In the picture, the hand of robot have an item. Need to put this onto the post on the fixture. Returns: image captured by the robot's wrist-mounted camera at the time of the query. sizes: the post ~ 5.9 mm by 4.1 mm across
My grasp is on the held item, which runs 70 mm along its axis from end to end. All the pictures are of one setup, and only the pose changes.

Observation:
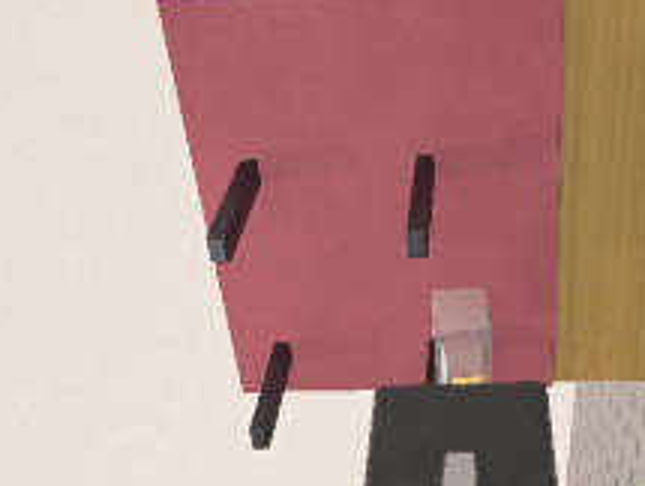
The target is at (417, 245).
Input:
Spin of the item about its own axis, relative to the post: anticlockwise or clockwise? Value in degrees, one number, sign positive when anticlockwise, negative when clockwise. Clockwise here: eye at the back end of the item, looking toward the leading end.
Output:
0

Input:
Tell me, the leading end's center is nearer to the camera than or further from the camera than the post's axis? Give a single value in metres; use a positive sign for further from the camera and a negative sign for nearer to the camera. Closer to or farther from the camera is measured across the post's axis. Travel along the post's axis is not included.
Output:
0.002

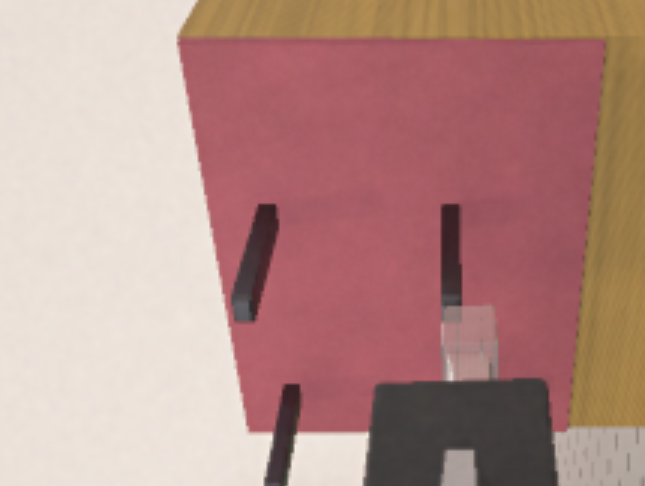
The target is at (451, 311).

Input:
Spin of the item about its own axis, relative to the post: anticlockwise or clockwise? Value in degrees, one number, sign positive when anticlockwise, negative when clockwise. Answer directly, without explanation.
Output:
2

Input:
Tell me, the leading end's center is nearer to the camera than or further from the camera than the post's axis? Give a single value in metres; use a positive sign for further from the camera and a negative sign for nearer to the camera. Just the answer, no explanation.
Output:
0.000

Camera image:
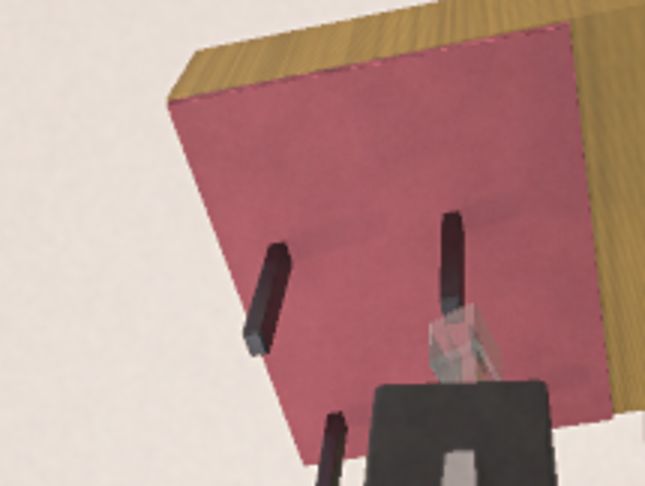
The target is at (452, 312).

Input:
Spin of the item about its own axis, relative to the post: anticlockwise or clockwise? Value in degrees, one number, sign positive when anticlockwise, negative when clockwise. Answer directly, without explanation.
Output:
17

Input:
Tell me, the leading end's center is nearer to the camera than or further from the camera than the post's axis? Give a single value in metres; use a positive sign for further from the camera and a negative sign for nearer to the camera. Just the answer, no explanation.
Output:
0.000

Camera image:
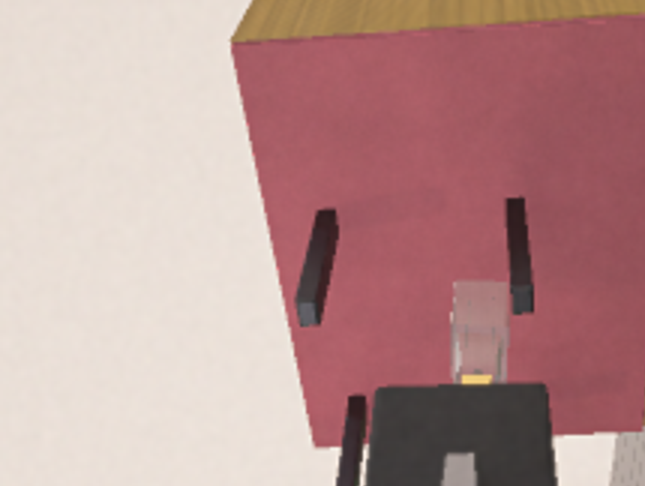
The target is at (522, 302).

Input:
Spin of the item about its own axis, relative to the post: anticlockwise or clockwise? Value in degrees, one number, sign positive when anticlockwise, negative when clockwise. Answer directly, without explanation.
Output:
-4

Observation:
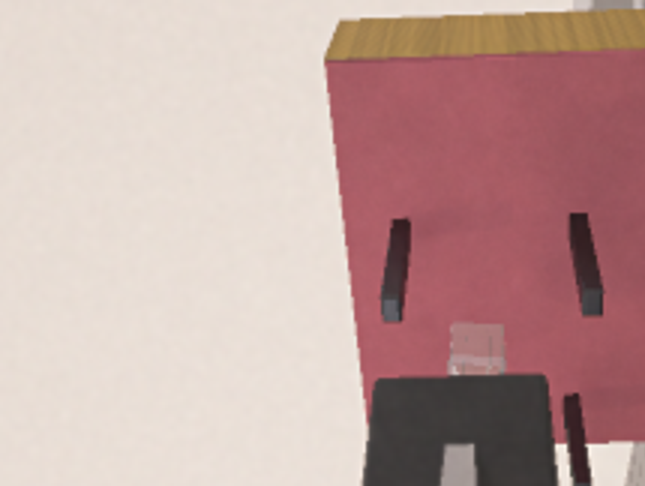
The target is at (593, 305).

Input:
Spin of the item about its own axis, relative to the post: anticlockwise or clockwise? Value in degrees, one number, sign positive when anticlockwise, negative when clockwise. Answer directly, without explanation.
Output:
-4

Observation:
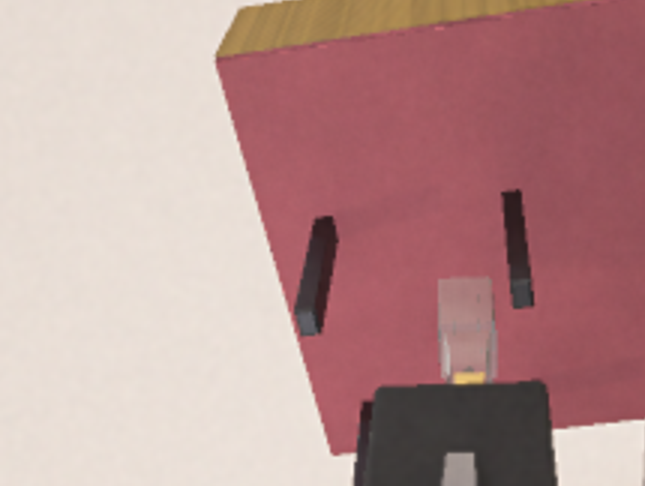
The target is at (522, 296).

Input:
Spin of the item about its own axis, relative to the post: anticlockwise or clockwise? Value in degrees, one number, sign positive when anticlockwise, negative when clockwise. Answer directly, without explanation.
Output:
-6

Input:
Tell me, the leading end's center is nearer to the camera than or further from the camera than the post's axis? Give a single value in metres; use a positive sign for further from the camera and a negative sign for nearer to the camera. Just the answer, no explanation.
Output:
0.001

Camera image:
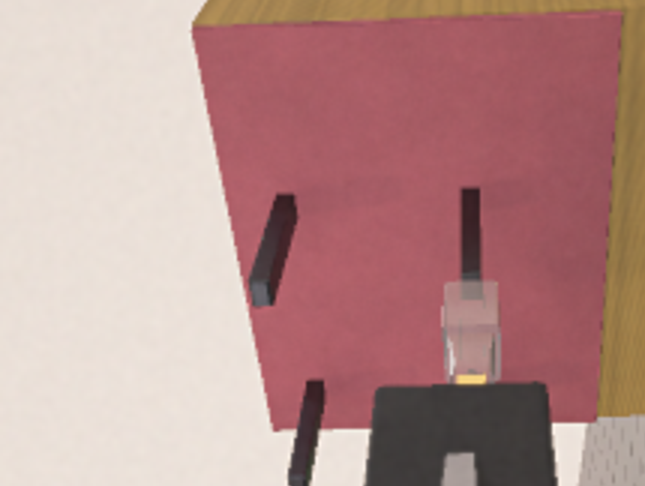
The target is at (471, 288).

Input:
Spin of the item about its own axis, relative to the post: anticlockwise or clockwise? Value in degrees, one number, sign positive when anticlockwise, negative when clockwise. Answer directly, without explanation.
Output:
0

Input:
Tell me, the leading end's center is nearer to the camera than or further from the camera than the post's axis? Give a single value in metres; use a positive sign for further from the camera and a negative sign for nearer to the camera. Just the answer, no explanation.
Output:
0.000

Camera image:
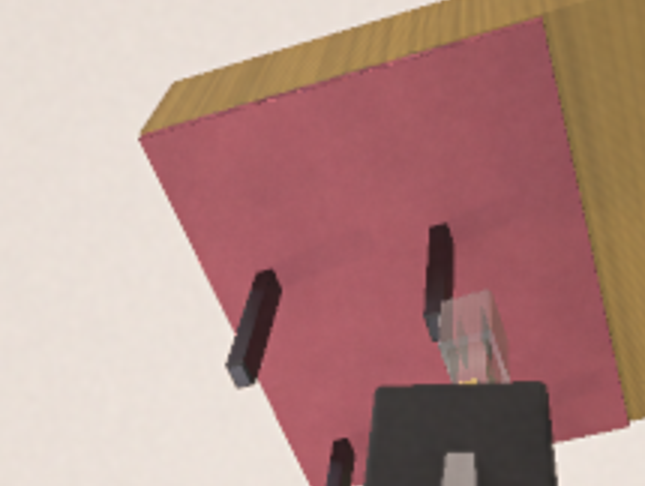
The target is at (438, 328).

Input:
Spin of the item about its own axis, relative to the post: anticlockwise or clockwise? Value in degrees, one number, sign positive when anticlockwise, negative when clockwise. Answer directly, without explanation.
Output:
2

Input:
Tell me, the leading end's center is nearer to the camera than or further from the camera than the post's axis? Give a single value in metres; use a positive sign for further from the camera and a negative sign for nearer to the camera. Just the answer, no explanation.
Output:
-0.002
